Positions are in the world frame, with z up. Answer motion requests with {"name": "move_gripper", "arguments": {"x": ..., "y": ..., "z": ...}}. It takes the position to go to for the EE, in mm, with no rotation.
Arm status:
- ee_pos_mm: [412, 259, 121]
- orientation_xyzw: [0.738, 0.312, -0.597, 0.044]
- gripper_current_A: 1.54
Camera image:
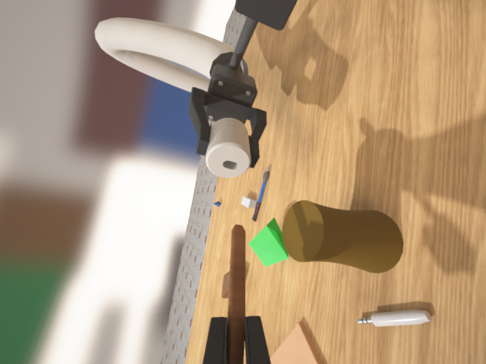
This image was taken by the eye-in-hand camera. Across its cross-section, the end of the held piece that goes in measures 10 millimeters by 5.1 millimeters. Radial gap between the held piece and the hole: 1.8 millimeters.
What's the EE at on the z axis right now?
121 mm
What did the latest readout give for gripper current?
1.54 A
